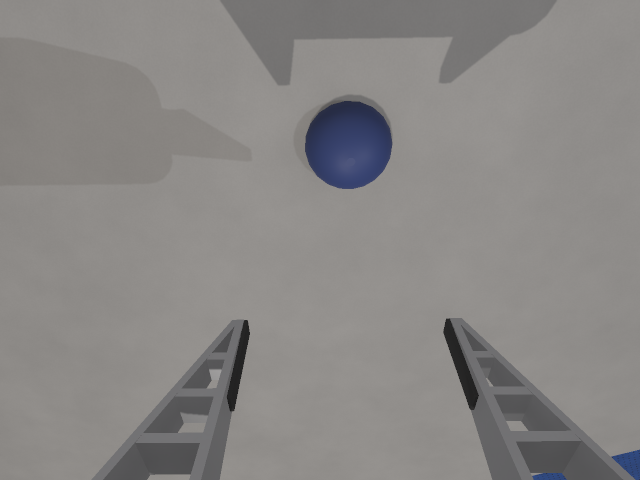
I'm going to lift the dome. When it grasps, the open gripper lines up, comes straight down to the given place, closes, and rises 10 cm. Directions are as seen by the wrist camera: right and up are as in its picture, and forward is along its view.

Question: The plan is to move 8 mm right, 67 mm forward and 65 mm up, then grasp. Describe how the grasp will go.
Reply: It's held firmly, and lifts cleanly.

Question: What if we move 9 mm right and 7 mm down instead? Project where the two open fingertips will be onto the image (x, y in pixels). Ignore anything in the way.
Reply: [279, 348] and [474, 346]

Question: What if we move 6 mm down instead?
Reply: [249, 344] and [444, 343]

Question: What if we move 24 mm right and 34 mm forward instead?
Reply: [324, 307] and [477, 306]

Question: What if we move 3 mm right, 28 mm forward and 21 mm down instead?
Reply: [270, 367] and [429, 365]

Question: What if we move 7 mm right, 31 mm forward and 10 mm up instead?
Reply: [282, 282] and [438, 280]

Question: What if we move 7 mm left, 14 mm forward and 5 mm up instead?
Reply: [236, 303] and [411, 302]

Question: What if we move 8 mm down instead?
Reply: [250, 353] and [445, 352]

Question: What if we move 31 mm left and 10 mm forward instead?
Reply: [161, 320] and [341, 318]
